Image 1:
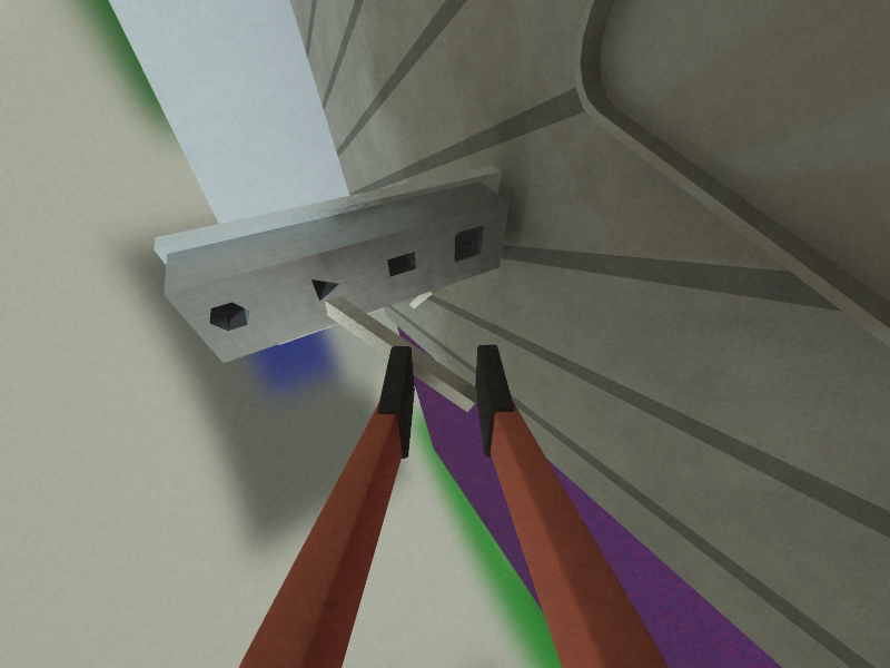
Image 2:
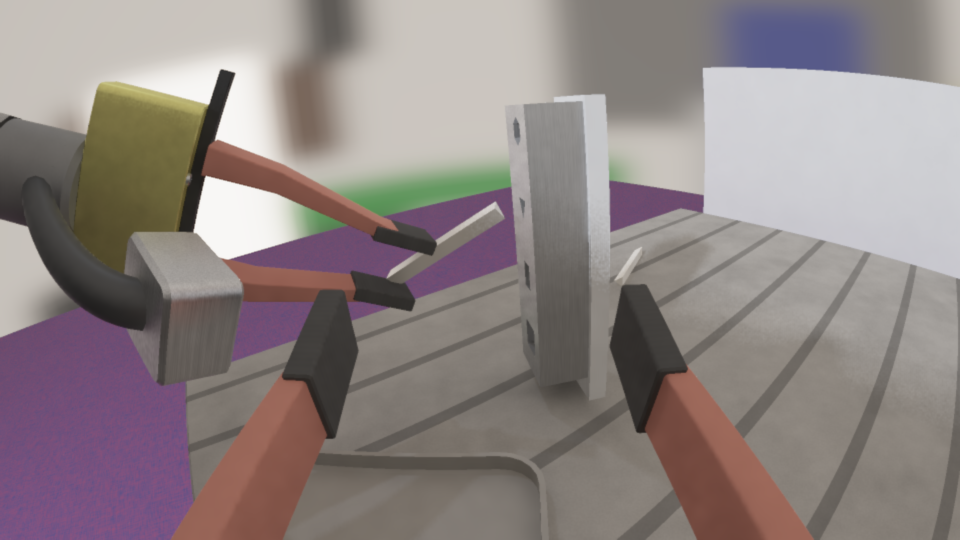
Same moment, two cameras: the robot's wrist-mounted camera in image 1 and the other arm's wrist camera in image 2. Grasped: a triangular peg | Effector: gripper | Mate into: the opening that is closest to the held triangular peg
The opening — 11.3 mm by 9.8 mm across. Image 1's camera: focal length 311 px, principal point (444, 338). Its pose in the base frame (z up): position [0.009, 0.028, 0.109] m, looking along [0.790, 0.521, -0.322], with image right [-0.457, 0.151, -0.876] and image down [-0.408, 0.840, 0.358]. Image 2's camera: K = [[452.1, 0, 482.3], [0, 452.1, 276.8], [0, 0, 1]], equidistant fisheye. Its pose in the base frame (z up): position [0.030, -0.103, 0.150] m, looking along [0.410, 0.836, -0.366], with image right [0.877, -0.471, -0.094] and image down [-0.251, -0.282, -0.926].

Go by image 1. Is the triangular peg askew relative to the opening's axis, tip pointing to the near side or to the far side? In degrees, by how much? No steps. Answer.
Near side, 20°
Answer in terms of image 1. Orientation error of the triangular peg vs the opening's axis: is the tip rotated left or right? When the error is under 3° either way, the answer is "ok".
Left
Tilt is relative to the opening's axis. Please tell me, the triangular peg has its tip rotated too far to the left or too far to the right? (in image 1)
Too far to the left.
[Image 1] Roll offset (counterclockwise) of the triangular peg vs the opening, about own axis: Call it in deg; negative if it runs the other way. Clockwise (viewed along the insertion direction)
-3
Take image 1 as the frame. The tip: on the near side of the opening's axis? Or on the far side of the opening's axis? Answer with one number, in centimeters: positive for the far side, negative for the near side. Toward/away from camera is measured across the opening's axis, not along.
-0.03
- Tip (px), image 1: (331, 304)
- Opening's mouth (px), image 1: (323, 288)
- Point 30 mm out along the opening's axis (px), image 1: (345, 336)
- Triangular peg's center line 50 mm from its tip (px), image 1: (439, 378)
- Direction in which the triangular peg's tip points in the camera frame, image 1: [-0.83, -0.55, 0.13]
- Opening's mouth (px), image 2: (522, 206)
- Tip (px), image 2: (498, 209)
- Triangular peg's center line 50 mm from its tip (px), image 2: (414, 263)
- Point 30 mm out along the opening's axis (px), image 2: (458, 214)
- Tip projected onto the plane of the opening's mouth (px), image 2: (522, 206)
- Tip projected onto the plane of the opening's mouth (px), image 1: (323, 287)
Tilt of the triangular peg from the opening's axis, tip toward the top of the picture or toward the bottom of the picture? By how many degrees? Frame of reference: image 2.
Up, 24°
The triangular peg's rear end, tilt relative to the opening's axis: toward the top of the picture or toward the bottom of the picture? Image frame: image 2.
Down
